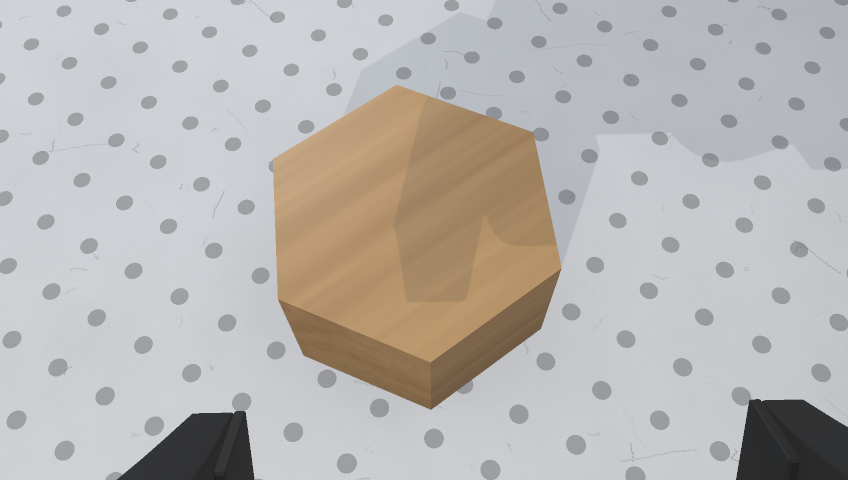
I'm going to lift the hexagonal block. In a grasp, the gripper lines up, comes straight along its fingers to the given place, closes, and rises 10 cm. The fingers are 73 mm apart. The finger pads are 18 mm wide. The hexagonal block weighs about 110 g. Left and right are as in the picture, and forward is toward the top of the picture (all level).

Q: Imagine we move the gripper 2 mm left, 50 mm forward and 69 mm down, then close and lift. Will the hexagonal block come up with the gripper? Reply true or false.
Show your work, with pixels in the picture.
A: Open fingertips: (317, 312) and (603, 305)
Their height above the table: 33 mm
Way in: a finger hits the hexagonal block at (309, 311).
Answer: false
